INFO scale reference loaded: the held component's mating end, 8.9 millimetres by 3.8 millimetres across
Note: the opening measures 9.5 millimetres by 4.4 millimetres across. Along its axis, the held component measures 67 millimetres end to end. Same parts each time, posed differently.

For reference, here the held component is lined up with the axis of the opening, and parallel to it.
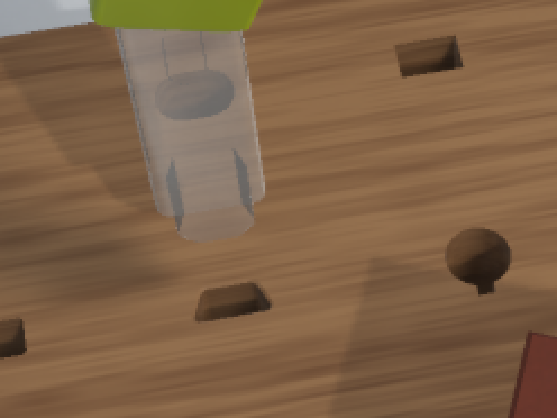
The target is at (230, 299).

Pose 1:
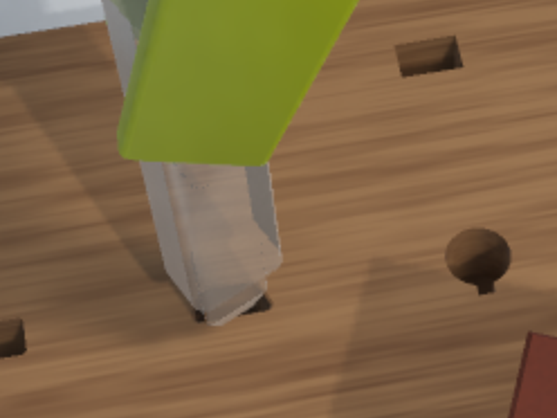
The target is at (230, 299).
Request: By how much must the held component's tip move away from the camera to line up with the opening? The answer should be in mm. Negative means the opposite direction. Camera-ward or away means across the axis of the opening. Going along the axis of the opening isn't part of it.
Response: 2.0

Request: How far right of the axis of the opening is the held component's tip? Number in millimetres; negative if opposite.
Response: 0.0

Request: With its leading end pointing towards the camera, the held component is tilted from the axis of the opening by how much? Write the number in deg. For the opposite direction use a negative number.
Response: -1

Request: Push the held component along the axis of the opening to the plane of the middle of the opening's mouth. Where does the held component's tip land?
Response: (233, 313)

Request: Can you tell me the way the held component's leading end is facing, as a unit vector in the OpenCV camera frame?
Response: [-0.01, 0.45, 0.90]

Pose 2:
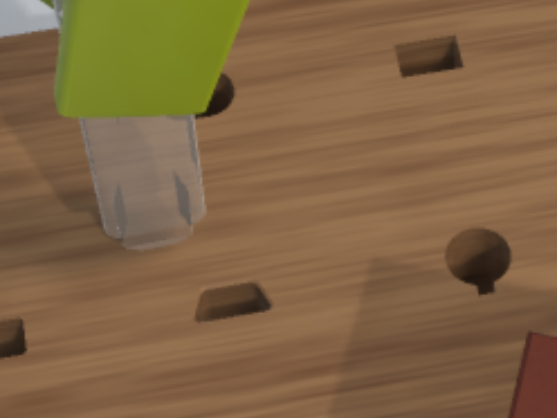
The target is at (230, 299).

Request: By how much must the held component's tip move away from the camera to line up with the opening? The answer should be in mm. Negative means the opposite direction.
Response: -9.6

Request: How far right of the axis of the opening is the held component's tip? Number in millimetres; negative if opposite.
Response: -7.2

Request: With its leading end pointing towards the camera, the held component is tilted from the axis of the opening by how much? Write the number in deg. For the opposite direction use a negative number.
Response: -7

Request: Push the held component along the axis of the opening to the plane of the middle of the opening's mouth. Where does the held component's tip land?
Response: (159, 247)

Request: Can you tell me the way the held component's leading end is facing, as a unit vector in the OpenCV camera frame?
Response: [-0.06, 0.36, 0.93]

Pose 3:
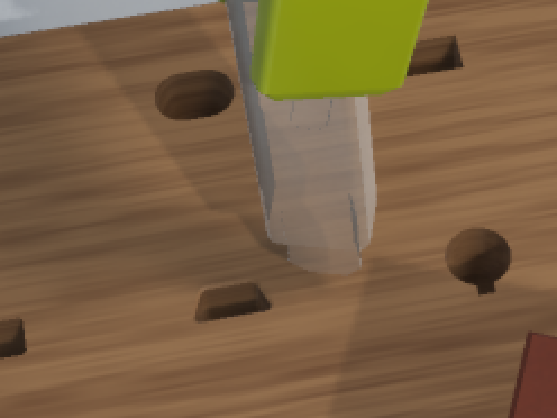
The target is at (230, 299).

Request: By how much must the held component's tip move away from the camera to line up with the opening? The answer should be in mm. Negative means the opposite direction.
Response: -0.2

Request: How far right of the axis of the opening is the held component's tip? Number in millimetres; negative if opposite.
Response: 12.6

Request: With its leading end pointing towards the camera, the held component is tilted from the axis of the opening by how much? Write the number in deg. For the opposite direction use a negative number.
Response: 0

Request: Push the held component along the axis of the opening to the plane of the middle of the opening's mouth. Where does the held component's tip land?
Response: (330, 284)

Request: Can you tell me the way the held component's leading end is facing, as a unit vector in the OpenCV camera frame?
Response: [0.02, 0.46, 0.89]

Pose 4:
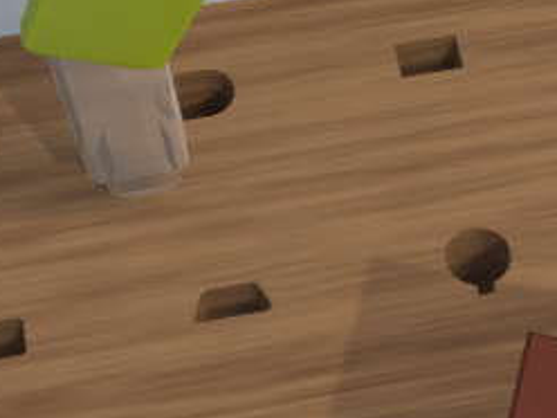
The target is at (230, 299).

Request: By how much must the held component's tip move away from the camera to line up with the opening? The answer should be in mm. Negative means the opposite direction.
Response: -17.7

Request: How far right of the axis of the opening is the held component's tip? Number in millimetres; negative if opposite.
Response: -7.1

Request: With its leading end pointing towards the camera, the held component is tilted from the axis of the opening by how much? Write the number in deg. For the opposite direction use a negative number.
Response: -7

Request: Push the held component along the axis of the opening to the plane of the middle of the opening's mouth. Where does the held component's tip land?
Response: (149, 193)

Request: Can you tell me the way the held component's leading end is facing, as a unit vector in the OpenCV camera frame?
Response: [-0.01, 0.35, 0.94]

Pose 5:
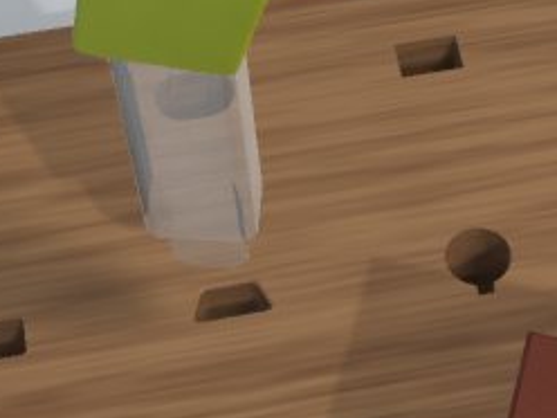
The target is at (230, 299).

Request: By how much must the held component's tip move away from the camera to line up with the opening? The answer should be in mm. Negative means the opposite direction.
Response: 4.5

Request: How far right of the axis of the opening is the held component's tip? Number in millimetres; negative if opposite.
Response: -1.0

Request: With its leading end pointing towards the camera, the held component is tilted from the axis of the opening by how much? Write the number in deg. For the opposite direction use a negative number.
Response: -1

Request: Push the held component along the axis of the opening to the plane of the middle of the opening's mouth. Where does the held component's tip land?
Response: (228, 332)

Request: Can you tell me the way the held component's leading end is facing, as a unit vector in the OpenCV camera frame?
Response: [-0.02, 0.46, 0.89]

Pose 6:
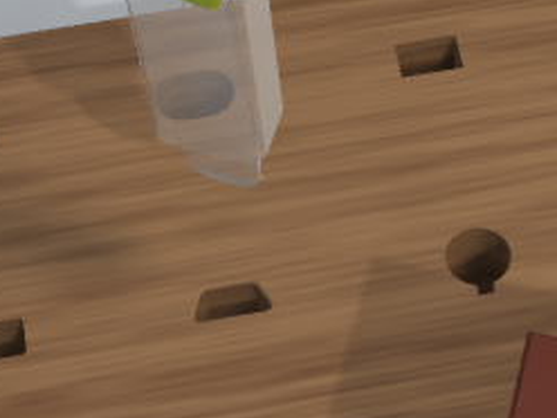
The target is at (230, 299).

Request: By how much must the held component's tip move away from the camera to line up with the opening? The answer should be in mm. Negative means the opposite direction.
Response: -1.4

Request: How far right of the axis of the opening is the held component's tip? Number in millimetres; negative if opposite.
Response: 2.6

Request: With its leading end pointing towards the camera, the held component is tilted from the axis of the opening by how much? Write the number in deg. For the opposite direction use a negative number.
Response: -3

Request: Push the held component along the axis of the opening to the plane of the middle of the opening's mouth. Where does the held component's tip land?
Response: (249, 286)

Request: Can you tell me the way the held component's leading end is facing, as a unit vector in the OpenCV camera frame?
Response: [-0.01, 0.41, 0.91]

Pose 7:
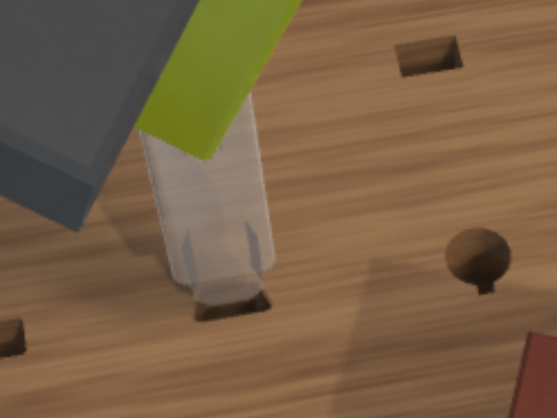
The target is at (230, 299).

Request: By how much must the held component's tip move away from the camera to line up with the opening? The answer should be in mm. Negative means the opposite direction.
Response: 0.1

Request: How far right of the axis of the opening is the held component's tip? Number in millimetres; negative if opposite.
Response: 0.0

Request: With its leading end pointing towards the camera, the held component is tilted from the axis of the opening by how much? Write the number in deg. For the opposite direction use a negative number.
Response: 0

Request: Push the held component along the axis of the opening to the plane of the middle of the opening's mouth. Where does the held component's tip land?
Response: (230, 300)

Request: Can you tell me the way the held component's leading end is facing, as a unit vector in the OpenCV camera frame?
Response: [-0.01, 0.46, 0.89]
